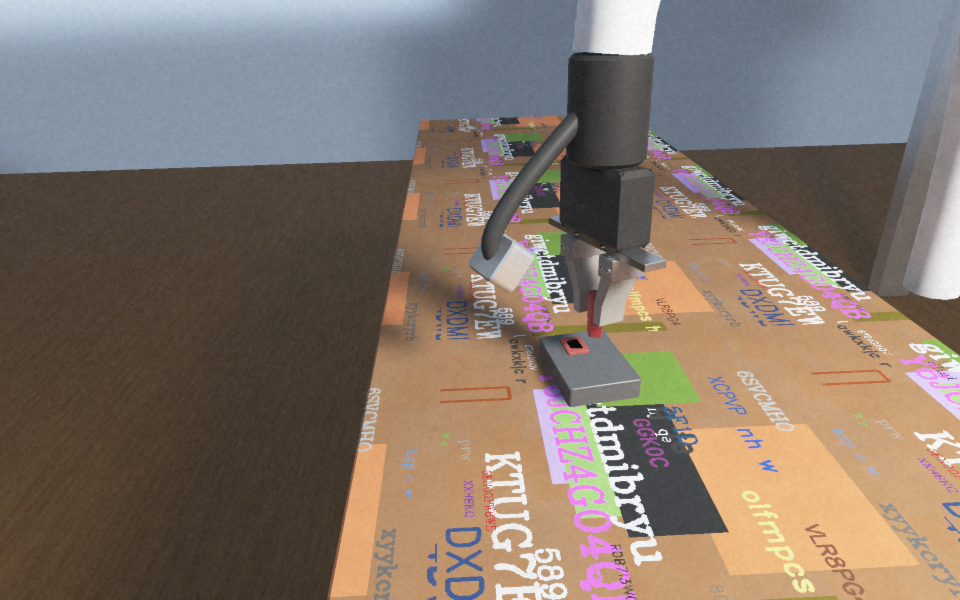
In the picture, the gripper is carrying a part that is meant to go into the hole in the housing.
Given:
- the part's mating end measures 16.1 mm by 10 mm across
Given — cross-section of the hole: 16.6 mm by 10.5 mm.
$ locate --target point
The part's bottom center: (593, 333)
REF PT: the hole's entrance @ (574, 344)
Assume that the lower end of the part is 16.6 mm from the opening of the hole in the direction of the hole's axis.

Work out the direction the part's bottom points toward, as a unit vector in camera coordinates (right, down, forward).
[0.02, 0.87, 0.49]

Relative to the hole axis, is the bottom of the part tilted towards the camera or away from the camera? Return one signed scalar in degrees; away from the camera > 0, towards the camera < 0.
+2

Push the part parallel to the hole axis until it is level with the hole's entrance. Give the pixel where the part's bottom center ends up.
(592, 350)

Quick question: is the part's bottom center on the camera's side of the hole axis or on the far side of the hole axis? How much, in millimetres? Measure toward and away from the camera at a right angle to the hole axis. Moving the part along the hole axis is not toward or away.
camera's side, 8.7 mm

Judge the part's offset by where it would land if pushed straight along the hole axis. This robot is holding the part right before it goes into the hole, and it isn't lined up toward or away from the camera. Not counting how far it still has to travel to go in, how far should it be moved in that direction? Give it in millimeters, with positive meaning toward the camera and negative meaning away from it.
-8.7 mm

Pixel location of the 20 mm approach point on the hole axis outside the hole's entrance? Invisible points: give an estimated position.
(575, 323)

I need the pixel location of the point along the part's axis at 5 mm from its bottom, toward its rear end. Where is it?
(594, 327)

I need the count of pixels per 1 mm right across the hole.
1.2
